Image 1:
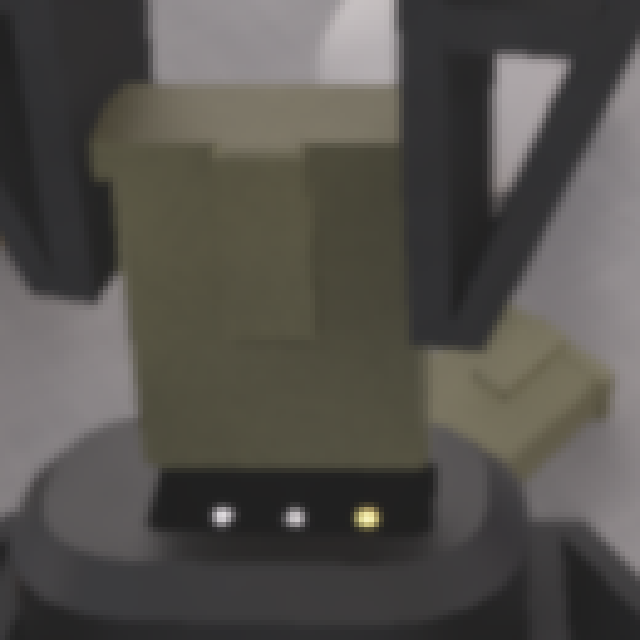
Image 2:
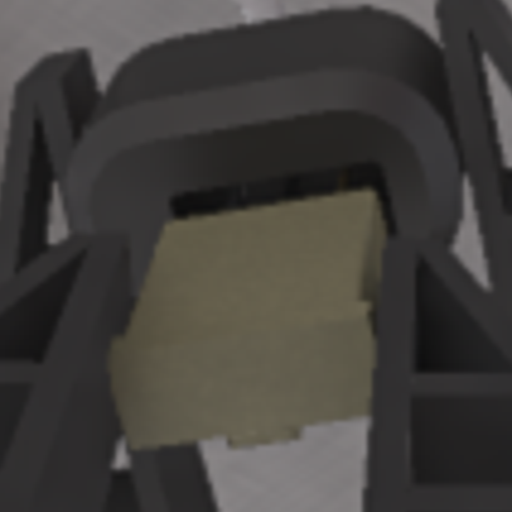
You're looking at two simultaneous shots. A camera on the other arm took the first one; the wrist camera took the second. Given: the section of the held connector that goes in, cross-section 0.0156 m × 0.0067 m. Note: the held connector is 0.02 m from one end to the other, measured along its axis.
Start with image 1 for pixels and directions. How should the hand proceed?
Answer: It's lined up and straight, so push it straight in.
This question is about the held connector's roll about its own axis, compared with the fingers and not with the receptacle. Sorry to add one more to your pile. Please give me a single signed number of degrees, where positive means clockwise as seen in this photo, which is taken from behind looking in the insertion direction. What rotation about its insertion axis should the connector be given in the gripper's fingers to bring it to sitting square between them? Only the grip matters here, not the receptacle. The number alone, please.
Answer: 12
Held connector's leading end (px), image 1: [289, 436]
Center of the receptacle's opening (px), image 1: [293, 495]
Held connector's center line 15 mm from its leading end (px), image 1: [273, 194]
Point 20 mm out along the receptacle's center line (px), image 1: [273, 177]
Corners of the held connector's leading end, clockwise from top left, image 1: [159, 402], [432, 404], [429, 472], [141, 469]
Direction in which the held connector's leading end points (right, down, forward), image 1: [0.00, 0.91, 0.42]
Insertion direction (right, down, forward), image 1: [0.00, 0.90, 0.43]
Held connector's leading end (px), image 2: [278, 245]
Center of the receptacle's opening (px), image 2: [284, 221]
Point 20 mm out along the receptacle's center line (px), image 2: [253, 357]
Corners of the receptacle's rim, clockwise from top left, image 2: [166, 195], [380, 159], [401, 246], [191, 279]
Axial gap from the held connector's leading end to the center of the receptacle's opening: 4.0 mm
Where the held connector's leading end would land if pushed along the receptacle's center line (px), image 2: [284, 221]
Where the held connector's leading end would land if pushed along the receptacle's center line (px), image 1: [293, 495]
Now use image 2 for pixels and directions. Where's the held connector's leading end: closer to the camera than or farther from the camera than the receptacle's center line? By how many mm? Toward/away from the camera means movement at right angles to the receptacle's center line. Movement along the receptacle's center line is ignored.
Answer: 0.0 mm
